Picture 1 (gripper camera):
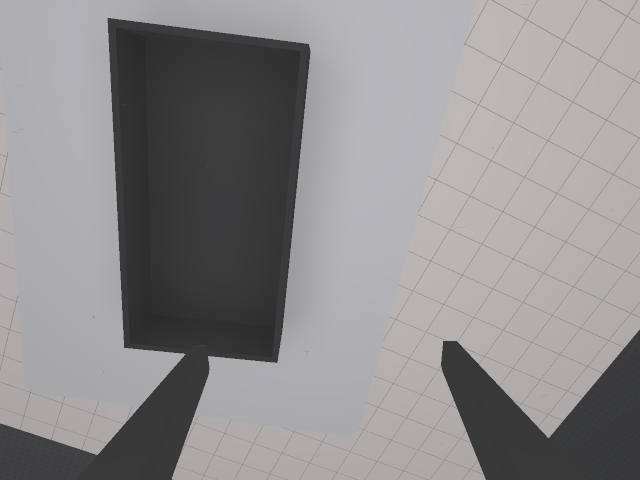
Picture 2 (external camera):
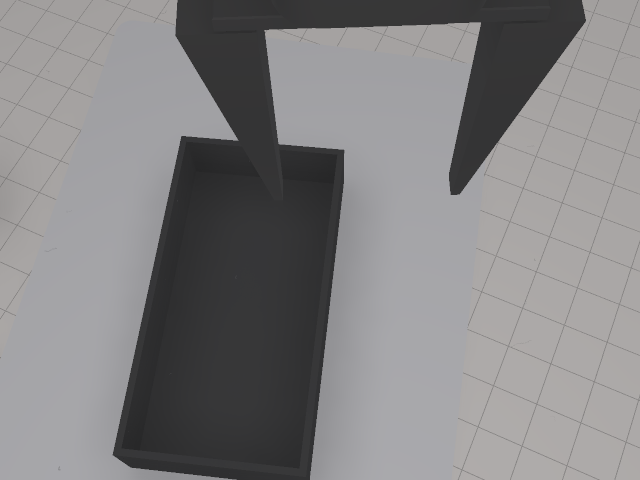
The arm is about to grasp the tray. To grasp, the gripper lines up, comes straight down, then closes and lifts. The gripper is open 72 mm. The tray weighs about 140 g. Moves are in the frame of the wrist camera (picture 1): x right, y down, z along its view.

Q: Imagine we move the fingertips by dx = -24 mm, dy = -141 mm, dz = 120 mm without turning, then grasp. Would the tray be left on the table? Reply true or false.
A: false
